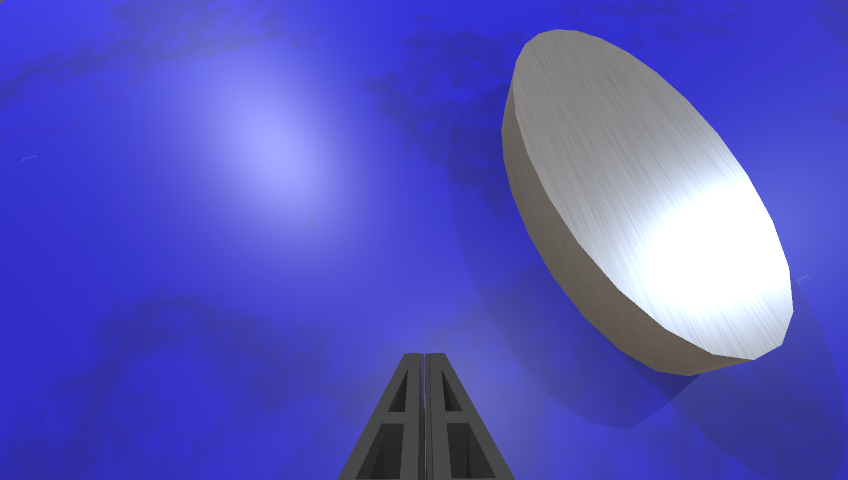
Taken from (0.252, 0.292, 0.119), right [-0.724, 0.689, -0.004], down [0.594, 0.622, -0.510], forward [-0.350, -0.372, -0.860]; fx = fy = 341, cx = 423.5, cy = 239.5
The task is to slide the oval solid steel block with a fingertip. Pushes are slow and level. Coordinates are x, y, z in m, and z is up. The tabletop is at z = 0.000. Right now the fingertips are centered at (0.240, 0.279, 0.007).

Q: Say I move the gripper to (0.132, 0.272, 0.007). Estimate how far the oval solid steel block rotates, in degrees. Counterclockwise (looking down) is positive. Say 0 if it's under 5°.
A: 0
